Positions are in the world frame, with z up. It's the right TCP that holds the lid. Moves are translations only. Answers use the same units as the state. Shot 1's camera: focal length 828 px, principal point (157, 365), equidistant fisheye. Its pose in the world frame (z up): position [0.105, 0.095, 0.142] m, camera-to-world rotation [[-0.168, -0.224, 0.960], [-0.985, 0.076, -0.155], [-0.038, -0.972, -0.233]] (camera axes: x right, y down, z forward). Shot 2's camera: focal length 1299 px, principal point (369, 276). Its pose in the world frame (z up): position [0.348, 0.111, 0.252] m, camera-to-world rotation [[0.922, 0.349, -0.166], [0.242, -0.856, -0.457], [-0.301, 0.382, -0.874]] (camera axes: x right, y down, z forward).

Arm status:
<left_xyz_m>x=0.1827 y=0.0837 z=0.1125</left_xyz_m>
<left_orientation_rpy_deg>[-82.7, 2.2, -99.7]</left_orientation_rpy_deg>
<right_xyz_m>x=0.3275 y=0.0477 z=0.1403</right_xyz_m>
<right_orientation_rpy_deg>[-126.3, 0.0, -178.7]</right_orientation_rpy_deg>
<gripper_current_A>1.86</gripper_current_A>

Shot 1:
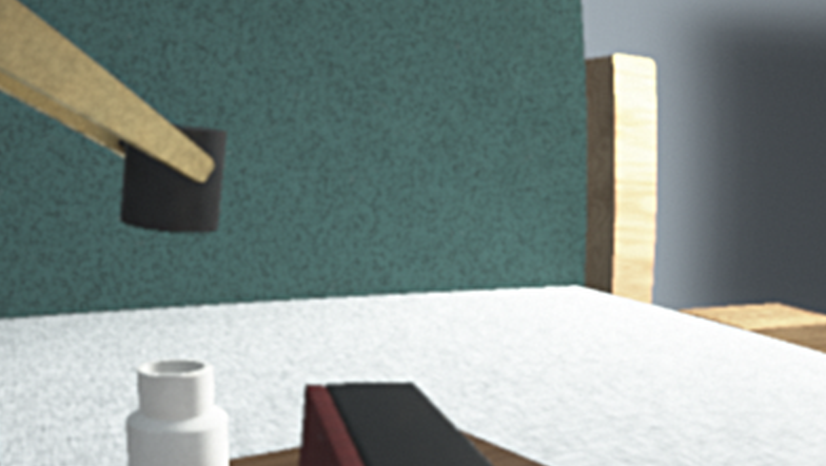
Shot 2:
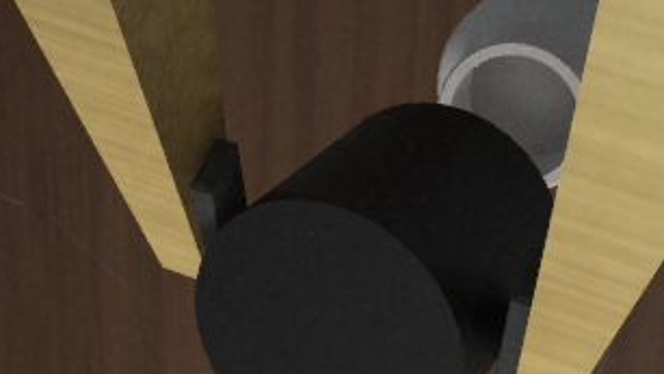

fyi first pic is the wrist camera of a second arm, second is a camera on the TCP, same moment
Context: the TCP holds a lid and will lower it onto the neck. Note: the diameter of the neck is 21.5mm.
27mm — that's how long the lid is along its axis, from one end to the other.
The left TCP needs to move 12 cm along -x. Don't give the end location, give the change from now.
x=-0.1200 y=0.0000 z=0.0000
